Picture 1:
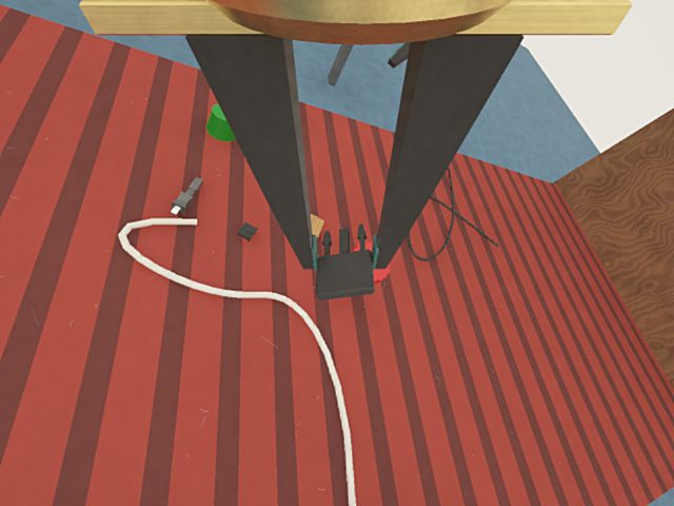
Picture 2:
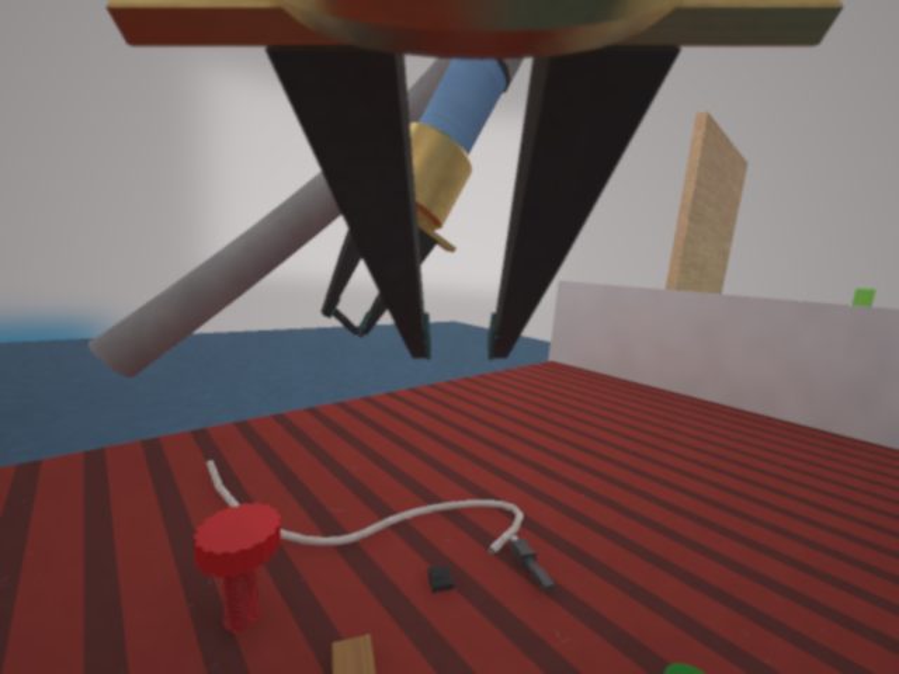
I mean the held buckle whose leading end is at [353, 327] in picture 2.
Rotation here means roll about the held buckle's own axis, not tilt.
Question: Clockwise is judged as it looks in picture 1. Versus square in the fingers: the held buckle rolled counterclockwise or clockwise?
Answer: counterclockwise
